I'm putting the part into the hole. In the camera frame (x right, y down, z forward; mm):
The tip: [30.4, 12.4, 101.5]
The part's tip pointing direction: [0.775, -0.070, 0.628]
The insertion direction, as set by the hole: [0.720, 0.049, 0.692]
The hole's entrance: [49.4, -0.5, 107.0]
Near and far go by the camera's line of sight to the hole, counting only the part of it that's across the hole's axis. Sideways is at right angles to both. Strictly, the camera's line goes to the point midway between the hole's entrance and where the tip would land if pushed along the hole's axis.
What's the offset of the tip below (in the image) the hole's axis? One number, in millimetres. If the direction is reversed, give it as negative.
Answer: 14
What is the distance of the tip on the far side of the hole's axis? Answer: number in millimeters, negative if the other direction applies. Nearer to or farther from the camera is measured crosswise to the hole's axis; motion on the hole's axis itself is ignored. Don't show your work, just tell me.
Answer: 9
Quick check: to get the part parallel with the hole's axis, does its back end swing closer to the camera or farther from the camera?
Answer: closer
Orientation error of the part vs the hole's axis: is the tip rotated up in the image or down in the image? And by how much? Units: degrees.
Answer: up, 7 degrees
